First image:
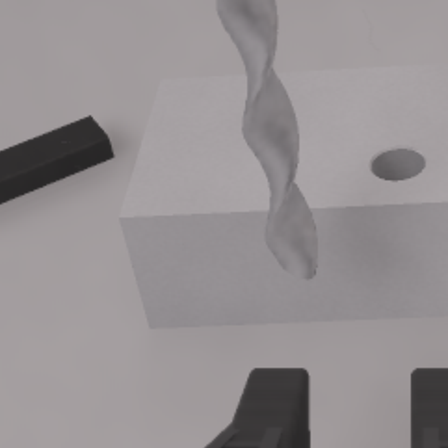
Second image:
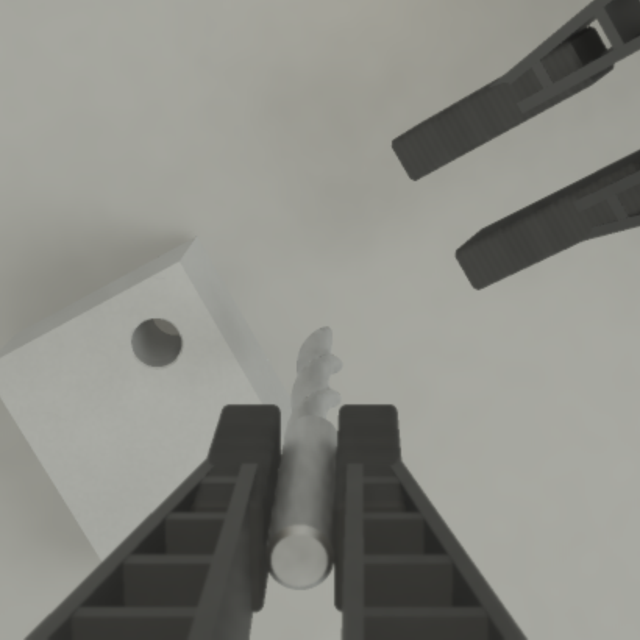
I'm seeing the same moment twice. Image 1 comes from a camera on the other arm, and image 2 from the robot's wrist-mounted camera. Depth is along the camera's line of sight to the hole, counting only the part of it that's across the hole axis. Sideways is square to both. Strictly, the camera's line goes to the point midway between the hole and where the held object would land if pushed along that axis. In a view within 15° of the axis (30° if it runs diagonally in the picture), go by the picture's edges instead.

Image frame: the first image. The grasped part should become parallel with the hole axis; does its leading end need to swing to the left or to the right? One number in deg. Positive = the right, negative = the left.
0
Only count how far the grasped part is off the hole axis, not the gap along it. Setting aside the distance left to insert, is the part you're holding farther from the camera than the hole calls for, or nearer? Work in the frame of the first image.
Nearer
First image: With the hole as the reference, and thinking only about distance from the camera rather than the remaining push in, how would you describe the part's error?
Closer to the camera than the target
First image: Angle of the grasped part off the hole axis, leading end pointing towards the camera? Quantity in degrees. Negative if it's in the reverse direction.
-1
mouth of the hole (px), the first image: (398, 163)
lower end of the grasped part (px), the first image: (296, 266)
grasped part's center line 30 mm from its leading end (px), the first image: (259, 72)
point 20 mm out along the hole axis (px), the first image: (383, 41)
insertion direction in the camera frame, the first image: [0.09, 0.77, 0.63]
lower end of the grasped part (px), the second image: (321, 346)
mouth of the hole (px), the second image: (156, 343)
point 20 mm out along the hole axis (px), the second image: (133, 380)
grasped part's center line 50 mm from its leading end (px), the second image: (310, 457)
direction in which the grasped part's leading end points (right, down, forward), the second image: [0.00, -0.21, 0.98]
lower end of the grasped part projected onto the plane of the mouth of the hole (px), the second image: (321, 346)
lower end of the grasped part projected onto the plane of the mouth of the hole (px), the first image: (296, 267)
